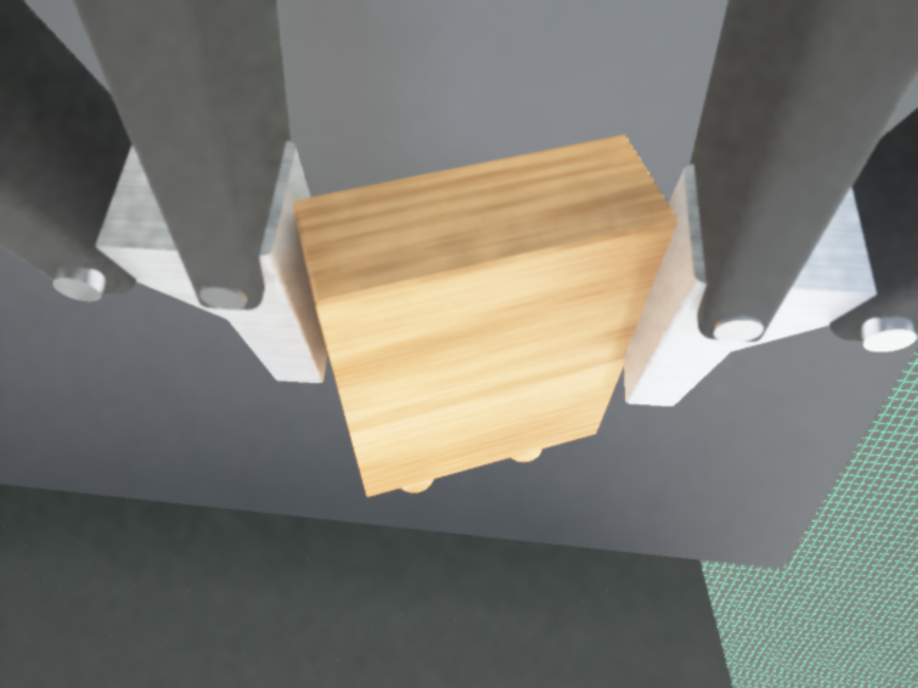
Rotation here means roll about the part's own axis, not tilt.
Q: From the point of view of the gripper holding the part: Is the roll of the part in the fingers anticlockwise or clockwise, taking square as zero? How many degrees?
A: Anticlockwise, 21°

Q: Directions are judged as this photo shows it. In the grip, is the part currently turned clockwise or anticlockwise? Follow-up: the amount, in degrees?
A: Anticlockwise, 21°

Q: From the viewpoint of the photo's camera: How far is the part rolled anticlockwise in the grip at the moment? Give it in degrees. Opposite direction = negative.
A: 21

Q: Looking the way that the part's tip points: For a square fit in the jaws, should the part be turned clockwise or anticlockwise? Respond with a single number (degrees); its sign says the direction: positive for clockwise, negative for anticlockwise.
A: 21
